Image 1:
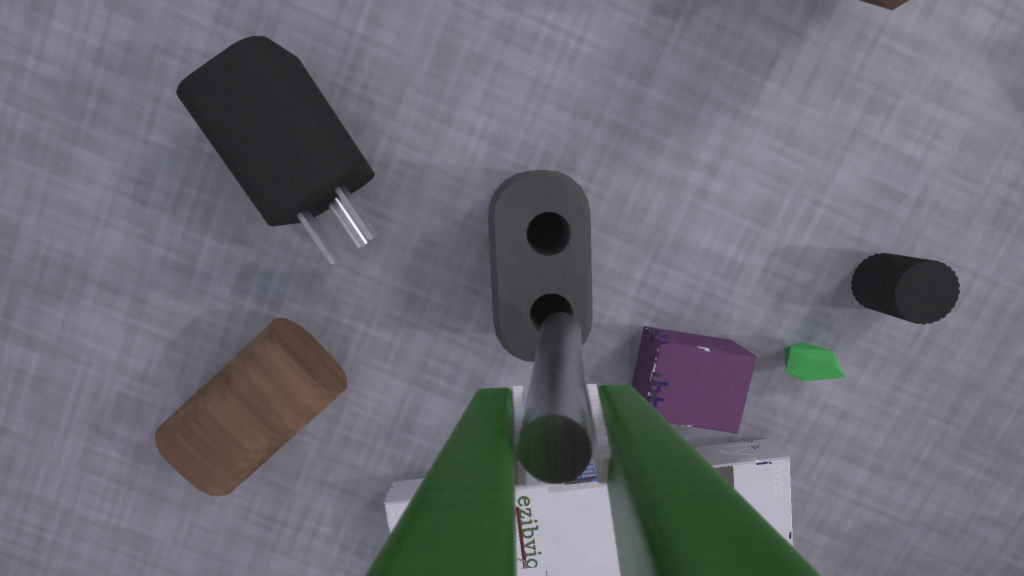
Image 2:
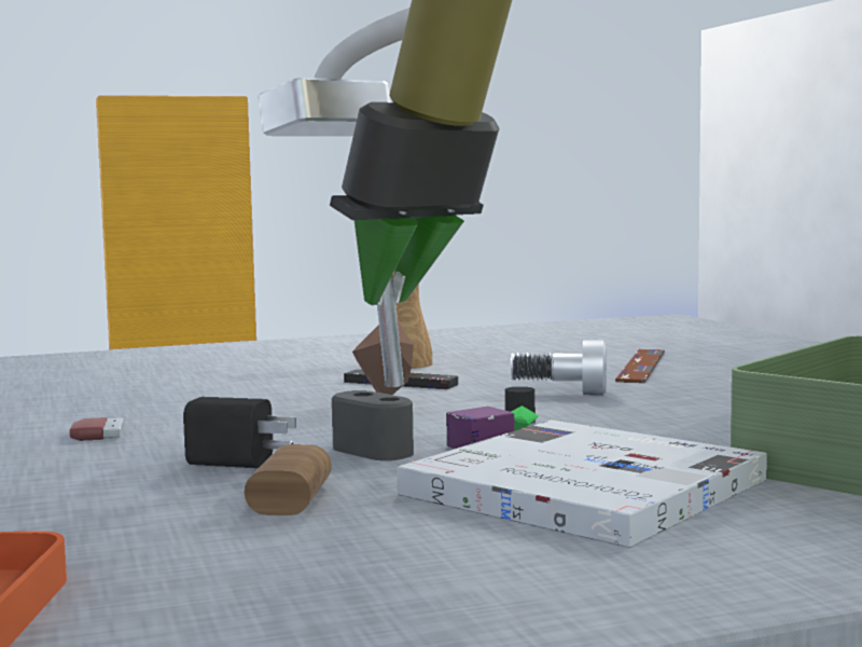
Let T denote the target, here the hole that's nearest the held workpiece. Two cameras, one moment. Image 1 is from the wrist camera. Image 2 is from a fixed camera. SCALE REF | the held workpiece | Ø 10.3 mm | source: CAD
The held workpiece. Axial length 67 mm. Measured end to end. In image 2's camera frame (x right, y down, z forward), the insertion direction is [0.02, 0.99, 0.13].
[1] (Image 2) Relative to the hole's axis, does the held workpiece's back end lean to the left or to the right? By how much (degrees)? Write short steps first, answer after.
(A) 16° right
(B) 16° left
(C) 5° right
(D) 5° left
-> Tip at (394, 384)
50 mm back along its center line: (385, 295)
If it were straight, that would be at (392, 294)
The difference has a component of 7.5 px to the left
At about 1.83 px/mm, that's 7.5 / 1.83 = 4.1 mm
Its back end leans asin(4.1 / 50) = 5° that way, so its tip points to the right
So: D
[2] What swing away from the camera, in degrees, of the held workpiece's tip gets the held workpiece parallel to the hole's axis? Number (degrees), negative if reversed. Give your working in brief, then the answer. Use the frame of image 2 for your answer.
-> If it were straight, the held workpiece would be seen about 80° from end-on
It's seen about 76° from end-on
Its back end leans 80 - 76 = 4° nearer to the camera, so its tip points further from the camera
So: -4
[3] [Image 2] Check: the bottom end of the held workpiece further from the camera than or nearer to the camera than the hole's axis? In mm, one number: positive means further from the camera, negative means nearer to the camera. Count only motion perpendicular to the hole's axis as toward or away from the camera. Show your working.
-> Image 2: tip at (394, 384), hole at (389, 399)
Image 1: tip at (560, 331), hole at (551, 314)
Let g be the gap along the axis, d the offset away from image 2's camera, and s the offset to the right in image 2
s ≈ 3.1 mm
In image 2 it looks 7.9 mm out along the axis: 0.98 g + 0.19 d = 7.9
In image 1 it looks 0.7 mm across the axis (right is positive): 0.87 d + 0.5 s = 0.7
Solving: g = 8.3 mm, d = -1.0 mm
So: -1.0
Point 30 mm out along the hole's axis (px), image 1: (562, 344)
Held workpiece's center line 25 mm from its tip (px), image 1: (559, 360)
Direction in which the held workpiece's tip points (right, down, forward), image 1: [0.10, -0.16, 0.98]
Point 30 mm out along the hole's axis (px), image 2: (388, 345)
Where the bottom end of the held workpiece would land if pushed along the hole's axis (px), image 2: (395, 399)
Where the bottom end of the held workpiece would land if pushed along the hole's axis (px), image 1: (557, 324)
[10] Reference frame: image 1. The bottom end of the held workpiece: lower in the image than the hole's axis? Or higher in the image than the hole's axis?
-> Lower
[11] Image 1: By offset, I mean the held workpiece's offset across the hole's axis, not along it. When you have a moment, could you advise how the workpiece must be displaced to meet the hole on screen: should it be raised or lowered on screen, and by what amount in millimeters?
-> Raised, 2.7 mm
